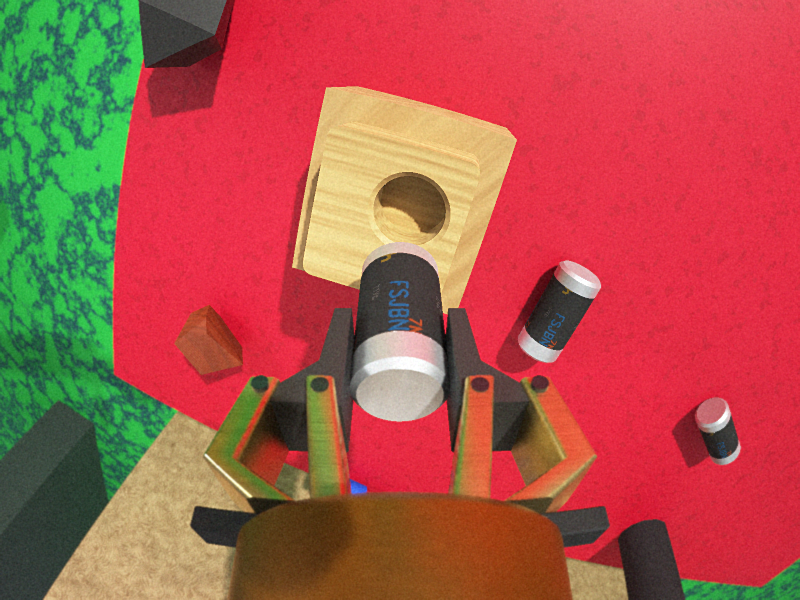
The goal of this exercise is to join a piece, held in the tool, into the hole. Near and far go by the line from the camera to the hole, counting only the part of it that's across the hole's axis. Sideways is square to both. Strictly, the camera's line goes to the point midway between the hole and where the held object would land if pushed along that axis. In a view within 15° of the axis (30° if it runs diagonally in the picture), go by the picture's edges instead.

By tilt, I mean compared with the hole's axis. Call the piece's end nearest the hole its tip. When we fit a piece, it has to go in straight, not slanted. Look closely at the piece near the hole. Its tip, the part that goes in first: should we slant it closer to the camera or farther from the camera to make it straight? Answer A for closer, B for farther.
B
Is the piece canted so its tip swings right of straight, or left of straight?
Left
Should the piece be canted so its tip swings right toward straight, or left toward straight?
Right
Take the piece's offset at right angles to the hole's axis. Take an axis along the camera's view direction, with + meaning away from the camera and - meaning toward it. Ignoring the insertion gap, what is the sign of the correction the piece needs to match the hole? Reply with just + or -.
-
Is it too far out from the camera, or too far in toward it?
Too far out from the camera, 16 mm.
